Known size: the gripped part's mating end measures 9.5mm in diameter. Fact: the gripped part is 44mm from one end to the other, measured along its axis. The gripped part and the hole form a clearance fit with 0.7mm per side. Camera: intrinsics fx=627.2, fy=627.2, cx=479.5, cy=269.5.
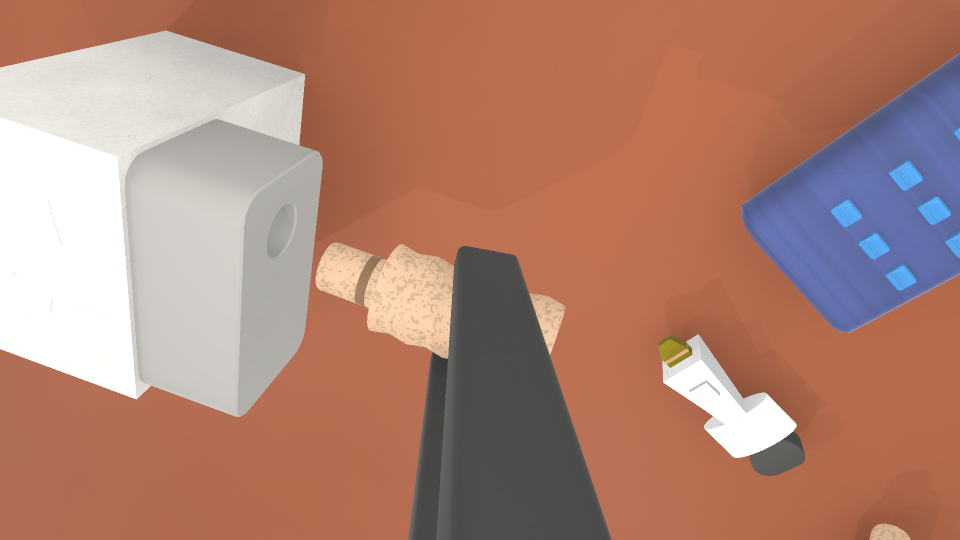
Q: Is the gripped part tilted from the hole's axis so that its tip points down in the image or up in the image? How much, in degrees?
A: 1 degree up
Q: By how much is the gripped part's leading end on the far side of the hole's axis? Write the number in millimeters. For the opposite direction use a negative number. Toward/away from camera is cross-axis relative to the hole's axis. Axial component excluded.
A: -2.3
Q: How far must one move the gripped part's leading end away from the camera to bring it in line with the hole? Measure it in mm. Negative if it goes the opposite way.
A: 2.3
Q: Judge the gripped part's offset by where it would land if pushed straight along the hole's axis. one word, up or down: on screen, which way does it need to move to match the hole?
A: up
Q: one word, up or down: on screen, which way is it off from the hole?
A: down
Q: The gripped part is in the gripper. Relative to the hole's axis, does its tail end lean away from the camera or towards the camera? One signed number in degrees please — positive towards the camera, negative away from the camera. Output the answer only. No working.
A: 2
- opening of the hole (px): [282, 231]
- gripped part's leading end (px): [327, 265]
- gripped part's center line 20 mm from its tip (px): [426, 301]
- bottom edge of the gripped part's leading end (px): [318, 288]
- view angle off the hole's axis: 68 degrees
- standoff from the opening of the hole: 11.4 mm
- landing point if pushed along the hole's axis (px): [271, 246]
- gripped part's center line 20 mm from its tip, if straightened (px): [427, 299]
